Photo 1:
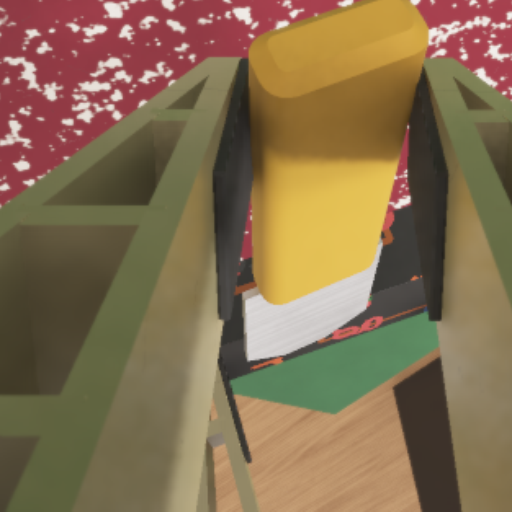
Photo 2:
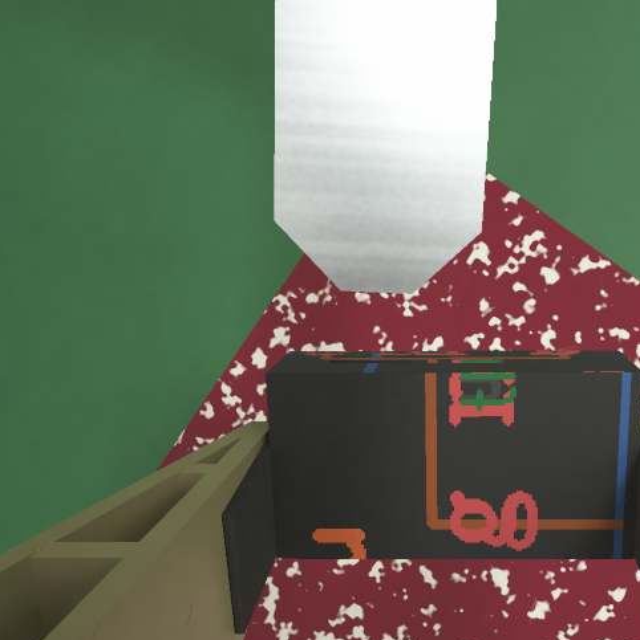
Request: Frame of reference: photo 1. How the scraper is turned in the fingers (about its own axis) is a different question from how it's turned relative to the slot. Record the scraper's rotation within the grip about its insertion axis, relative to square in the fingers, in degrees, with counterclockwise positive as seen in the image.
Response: +25°
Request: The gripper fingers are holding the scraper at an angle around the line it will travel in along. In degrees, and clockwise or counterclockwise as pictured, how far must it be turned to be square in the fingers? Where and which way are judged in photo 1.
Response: 25 degrees, clockwise
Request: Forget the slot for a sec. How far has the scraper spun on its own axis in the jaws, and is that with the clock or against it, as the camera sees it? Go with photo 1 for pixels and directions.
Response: 25 degrees against the clock
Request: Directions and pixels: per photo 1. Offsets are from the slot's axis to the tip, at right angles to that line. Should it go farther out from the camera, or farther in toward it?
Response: Farther out from the camera, 17.2 mm.
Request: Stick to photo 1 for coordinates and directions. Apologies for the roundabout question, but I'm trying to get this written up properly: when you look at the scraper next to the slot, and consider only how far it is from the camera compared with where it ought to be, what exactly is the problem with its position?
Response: It's too close to the camera
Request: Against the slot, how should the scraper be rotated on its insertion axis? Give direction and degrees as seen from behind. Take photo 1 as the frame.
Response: Clockwise 6°
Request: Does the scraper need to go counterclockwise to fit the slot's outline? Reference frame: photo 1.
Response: No
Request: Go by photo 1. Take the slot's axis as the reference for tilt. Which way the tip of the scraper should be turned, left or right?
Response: It should be turned to the right.
